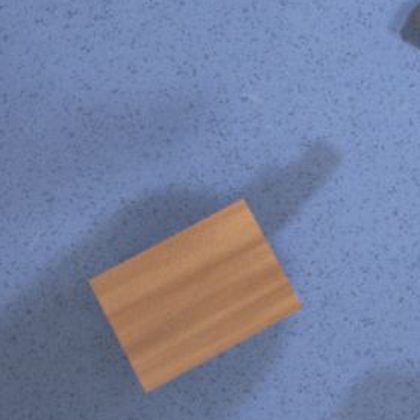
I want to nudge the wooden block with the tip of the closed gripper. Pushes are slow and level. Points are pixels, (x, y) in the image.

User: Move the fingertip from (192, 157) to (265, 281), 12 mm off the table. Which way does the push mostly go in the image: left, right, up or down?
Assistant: down

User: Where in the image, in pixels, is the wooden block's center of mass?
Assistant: (197, 292)

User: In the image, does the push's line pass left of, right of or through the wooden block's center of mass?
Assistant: Right of it

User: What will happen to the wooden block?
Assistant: It slides, and turns clockwise by about 50° (seen from above).
